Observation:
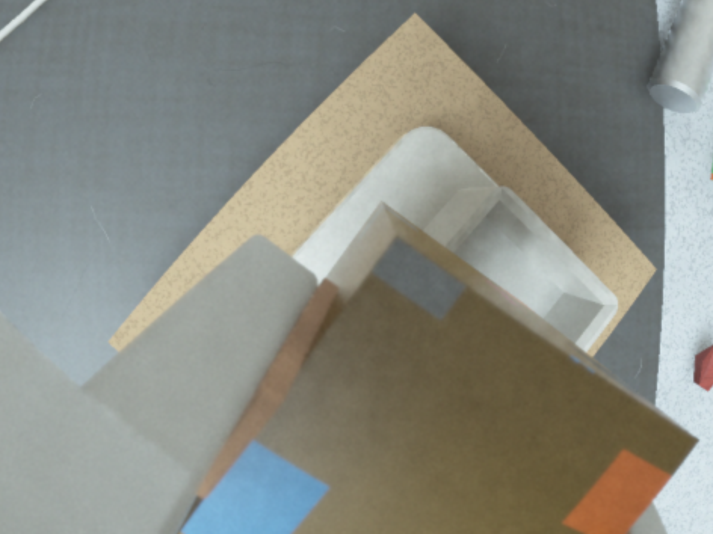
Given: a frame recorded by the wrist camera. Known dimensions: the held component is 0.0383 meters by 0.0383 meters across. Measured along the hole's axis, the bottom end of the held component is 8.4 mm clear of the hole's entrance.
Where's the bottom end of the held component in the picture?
(401, 322)
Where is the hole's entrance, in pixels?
(506, 321)
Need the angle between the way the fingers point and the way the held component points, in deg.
14 degrees
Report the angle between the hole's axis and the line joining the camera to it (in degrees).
27 degrees
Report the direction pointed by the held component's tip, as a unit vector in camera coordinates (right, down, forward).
[-0.14, 0.01, 0.99]
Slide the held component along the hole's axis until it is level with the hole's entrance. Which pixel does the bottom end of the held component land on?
(393, 314)
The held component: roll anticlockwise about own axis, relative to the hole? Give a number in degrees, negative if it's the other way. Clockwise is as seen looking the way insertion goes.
7
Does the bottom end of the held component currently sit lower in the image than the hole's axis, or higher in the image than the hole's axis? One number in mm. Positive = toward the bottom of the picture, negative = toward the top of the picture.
-4
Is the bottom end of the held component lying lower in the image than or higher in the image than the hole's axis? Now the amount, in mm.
higher, 4 mm
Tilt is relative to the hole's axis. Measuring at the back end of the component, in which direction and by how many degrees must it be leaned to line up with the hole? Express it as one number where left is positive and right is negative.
-9°
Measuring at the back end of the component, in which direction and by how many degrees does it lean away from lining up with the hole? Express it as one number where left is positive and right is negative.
+9°
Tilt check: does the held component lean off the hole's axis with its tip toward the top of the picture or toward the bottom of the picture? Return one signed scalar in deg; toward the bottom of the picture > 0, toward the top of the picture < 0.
-2
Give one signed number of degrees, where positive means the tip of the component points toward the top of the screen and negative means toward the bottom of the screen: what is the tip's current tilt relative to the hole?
2
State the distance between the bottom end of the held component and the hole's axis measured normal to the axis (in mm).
29 mm
